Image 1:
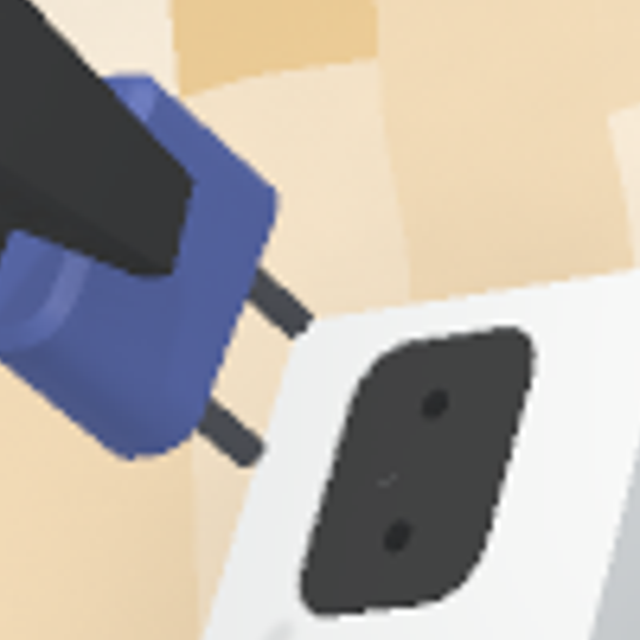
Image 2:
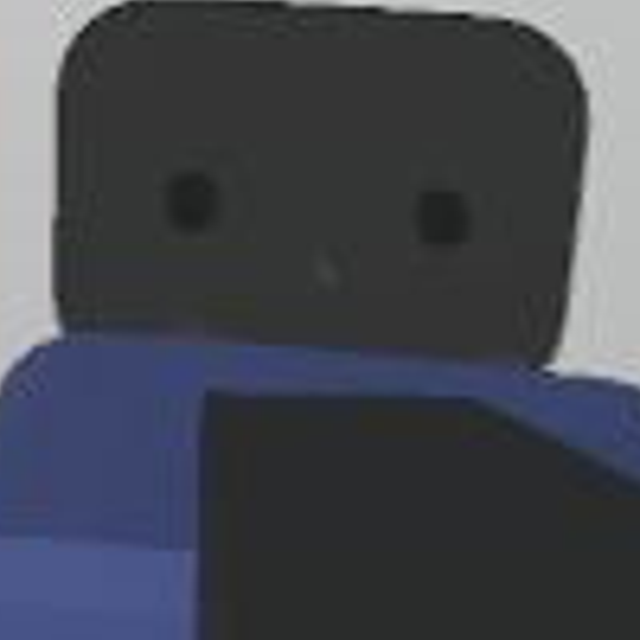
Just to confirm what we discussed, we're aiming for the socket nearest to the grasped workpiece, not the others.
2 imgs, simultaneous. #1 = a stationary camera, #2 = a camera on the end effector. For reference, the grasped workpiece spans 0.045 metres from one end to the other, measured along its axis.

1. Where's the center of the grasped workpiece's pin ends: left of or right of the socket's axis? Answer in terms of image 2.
right

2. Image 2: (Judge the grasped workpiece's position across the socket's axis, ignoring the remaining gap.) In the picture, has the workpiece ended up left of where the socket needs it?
No
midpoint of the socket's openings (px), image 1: (416, 469)
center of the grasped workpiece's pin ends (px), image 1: (277, 389)
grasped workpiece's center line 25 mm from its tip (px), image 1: (158, 287)
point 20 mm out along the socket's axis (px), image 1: (319, 402)
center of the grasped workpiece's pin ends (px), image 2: (348, 365)
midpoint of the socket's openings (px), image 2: (317, 210)
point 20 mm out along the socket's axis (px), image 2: (326, 308)
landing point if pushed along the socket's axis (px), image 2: (334, 225)
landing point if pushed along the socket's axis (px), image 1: (407, 480)
